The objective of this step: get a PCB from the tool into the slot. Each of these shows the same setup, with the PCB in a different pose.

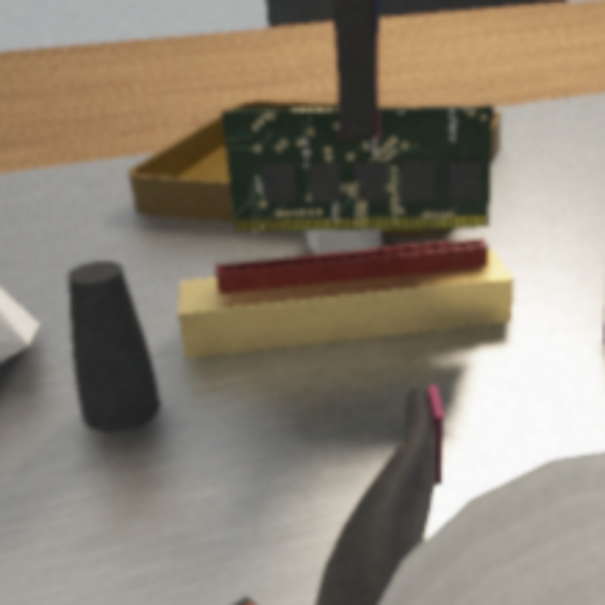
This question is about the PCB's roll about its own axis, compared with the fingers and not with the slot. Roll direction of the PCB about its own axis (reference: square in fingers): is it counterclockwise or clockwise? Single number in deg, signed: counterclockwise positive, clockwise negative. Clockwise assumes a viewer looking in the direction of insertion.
+1.9
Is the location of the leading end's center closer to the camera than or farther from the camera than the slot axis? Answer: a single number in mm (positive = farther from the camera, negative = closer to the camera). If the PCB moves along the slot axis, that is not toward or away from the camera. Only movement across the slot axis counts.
+5.7
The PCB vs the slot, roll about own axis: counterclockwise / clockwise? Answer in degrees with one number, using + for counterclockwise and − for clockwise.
-11.3

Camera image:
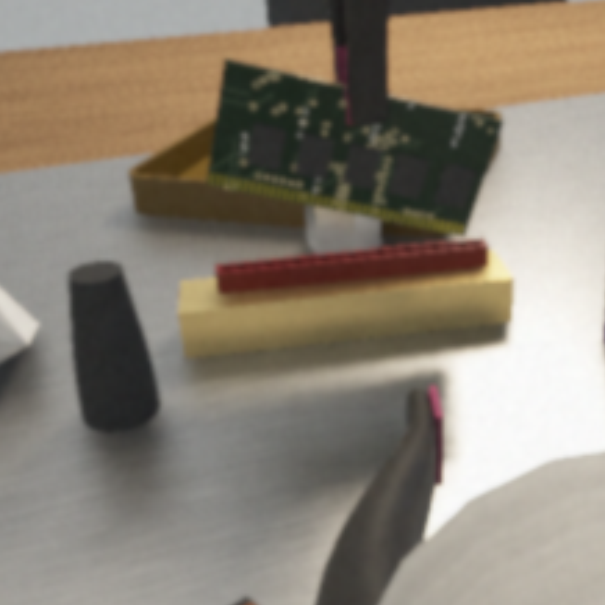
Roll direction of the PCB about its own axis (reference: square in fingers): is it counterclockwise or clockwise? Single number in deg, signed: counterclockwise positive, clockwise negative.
-19.0
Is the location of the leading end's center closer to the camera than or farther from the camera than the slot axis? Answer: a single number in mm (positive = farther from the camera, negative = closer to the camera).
-0.6
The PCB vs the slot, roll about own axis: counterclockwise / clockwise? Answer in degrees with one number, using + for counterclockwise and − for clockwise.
-8.3

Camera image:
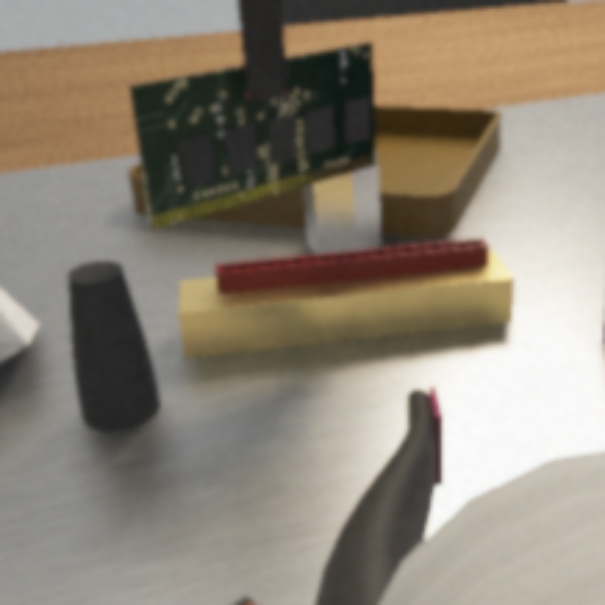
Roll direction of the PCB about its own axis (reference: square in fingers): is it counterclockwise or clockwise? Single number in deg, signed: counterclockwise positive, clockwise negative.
+31.4
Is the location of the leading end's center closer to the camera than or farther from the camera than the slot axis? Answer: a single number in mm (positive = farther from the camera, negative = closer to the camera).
-1.7
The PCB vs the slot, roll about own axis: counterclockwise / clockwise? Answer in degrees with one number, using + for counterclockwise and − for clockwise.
+31.4

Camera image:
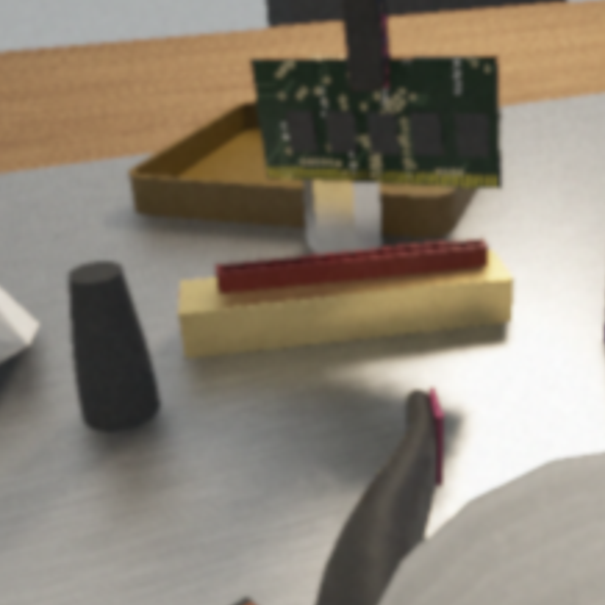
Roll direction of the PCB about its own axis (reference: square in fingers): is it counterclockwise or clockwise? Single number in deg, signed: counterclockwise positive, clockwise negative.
-14.3
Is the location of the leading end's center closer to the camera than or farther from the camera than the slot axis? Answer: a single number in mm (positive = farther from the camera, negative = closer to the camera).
+12.2
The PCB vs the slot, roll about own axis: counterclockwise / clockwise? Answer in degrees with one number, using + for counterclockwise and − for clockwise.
-32.4

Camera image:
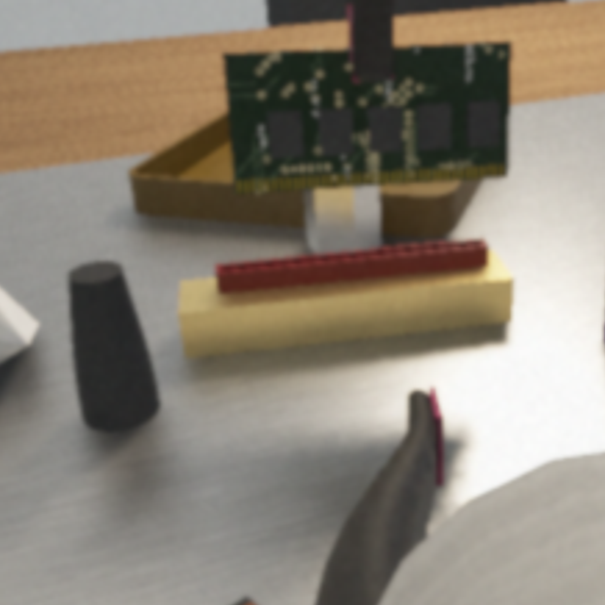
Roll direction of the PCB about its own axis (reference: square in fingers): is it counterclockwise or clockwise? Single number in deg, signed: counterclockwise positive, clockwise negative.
-2.0
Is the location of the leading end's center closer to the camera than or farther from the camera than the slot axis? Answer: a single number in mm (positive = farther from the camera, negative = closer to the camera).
-8.2
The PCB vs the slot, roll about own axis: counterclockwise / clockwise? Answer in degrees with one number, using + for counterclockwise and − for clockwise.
-2.0

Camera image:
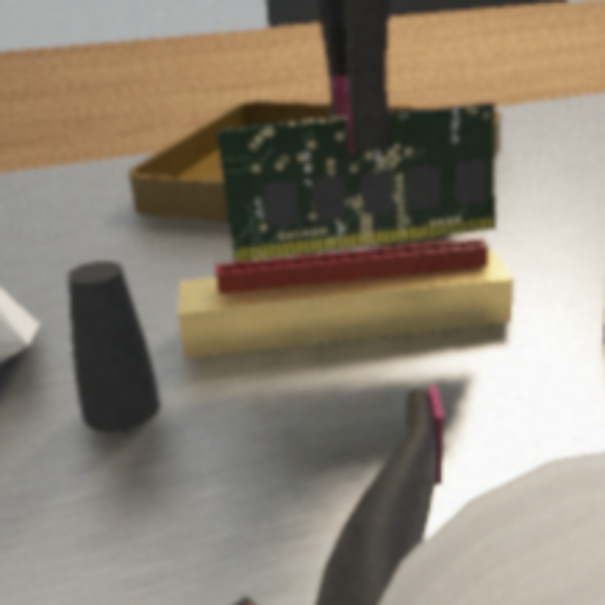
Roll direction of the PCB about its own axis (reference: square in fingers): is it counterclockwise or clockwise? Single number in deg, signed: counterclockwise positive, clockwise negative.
-19.7
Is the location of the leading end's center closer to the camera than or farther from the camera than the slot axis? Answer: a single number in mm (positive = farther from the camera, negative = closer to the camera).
-7.5
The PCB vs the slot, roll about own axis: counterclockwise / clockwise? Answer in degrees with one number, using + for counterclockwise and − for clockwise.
+0.9

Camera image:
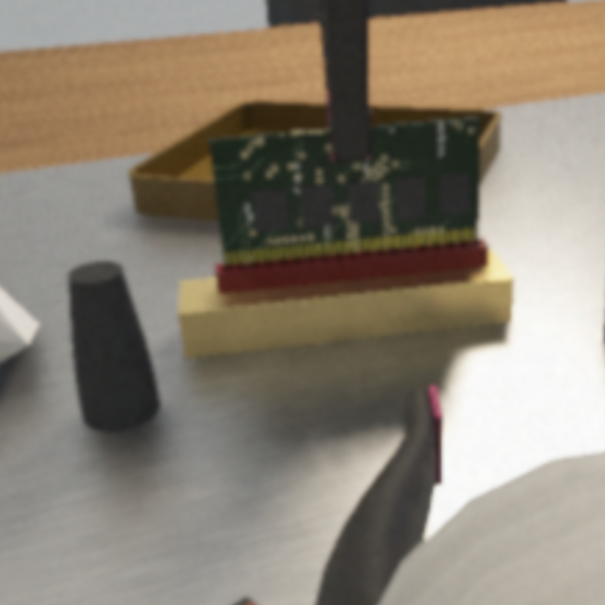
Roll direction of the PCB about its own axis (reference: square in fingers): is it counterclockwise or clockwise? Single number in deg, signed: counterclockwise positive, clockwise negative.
0.0
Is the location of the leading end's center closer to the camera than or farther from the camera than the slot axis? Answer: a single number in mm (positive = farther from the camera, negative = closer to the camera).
0.0
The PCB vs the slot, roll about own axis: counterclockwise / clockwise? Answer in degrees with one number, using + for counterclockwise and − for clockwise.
0.0

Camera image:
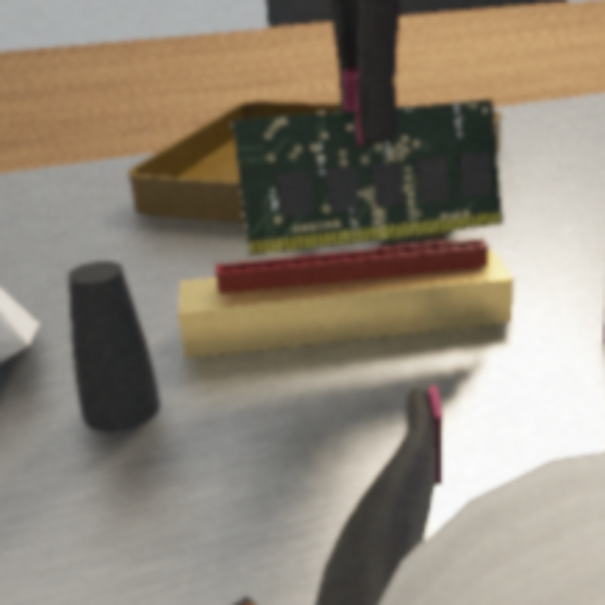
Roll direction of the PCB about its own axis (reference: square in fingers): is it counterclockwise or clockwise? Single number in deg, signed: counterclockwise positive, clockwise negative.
-15.5
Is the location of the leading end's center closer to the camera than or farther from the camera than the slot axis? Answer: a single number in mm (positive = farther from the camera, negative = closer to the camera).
-6.3
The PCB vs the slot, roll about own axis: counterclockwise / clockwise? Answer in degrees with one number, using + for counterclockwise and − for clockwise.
+7.2
